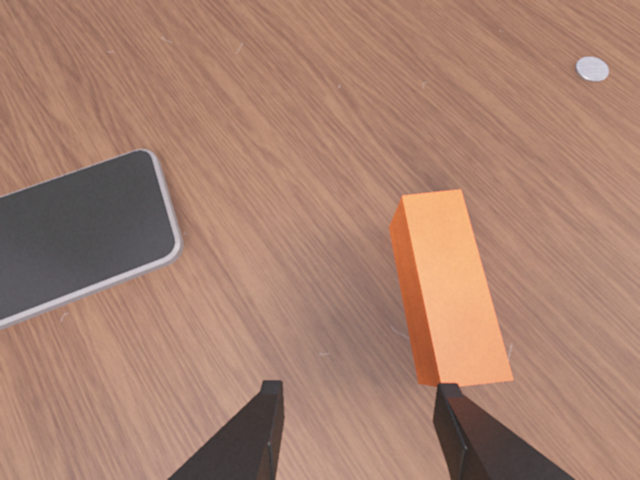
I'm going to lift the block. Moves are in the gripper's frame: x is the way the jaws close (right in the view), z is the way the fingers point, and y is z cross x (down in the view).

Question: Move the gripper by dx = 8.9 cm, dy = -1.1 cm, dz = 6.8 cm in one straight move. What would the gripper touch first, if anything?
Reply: The block
